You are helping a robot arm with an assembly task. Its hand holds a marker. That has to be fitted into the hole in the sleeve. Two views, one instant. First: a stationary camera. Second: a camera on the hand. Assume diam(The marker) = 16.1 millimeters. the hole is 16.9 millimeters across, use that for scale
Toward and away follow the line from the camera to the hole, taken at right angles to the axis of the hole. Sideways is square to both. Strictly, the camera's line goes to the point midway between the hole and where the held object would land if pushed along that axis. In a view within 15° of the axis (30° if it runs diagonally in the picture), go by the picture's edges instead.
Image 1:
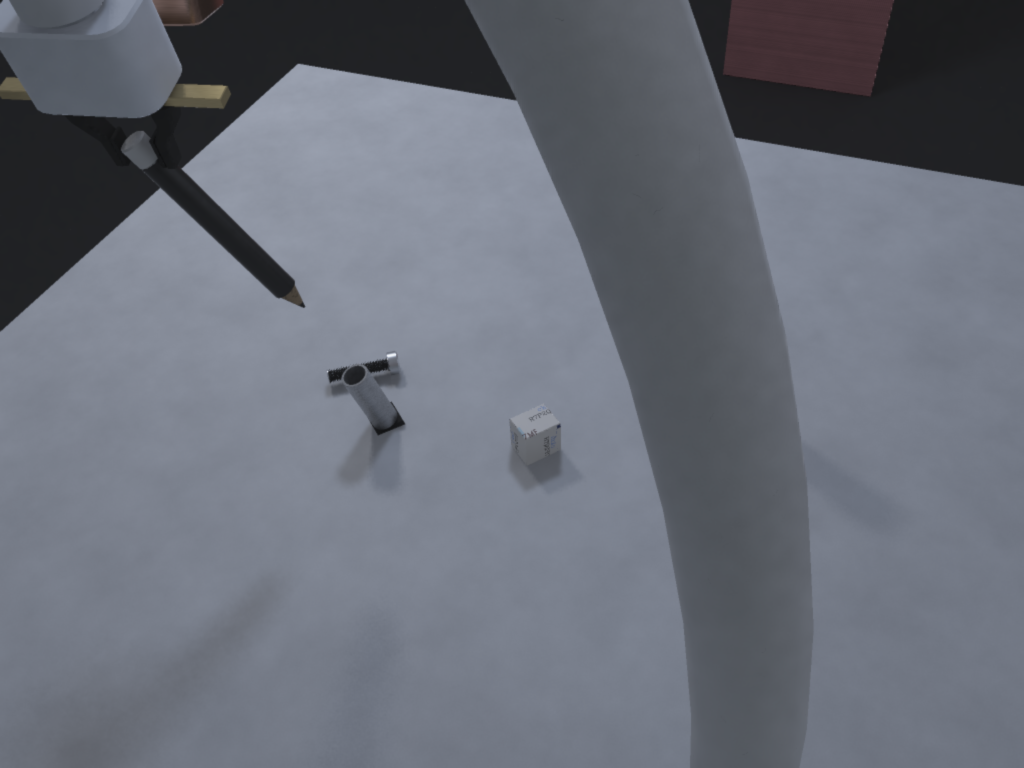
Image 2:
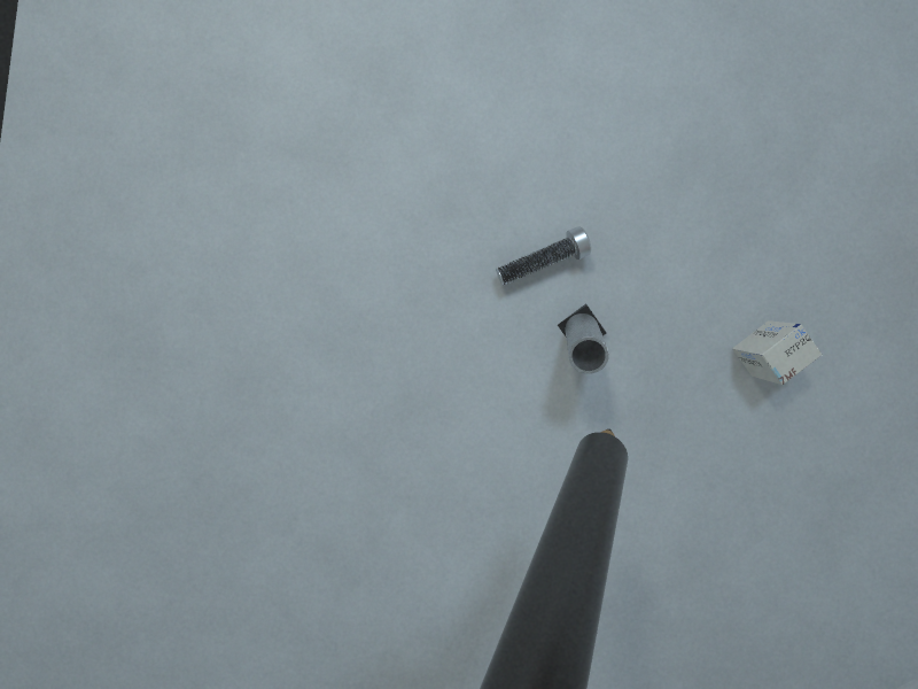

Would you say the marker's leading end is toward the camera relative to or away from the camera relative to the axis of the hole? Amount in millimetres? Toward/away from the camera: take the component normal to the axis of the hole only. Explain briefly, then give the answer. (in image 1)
Image 1: leading end at (304, 307), hole at (354, 375)
Image 2: leading end at (609, 430), hole at (588, 355)
Let g be the gap along the axis, d the offset away from image 1's camera, and s the offset to the right in image 1
s ≈ -1.2 mm
In image 1 it looks 54.4 mm out along the axis: 0.7 g + 0.71 d = 54.4
In image 2 it looks 28.1 mm out along the axis: 0.3 g - 0.88 d - 0.37 s = 28.1
Solving: g = 81.4 mm, d = -3.7 mm
Answer: toward, 3.7 mm

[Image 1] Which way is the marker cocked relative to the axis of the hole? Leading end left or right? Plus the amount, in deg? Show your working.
Leading end at (304, 307)
50 mm back along its center line: (252, 257)
If it were straight, that would be at (267, 254)
The difference has a component of 13.6 px left
At about 1.66 px/mm, that's 13.6 / 1.66 = 8.2 mm
Its rear end leans asin(8.2 / 50) = 9° that way, so its leading end points right
Answer: right, 9°

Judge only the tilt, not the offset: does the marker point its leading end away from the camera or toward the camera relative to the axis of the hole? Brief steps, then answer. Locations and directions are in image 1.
Leading end at (304, 307)
50 mm back along its center line: (252, 257)
If it were straight, that would be at (267, 254)
The difference has a component of 7.8 px away from the camera
At about 1.01 px/mm, that's 7.8 / 1.01 = 7.7 mm
Its rear end leans asin(7.7 / 50) = 9° that way, so its leading end points toward the camera
Answer: toward

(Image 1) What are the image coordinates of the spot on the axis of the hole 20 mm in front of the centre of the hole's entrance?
(342, 358)

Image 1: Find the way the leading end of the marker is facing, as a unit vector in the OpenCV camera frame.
[0.49, 0.56, 0.67]

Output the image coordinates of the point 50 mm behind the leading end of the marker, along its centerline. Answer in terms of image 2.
(587, 505)

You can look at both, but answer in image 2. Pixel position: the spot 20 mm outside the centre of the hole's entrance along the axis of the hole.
(591, 367)

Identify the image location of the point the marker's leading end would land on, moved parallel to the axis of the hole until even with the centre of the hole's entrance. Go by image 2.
(590, 362)

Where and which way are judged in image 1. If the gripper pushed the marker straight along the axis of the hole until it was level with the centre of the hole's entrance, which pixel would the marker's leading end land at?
(355, 379)

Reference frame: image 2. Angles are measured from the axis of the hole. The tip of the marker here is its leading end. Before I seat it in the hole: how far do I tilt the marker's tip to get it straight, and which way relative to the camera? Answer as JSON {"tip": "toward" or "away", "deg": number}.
{"tip": "toward", "deg": 5}

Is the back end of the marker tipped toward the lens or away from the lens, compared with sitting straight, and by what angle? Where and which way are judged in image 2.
Toward the lens, 5°
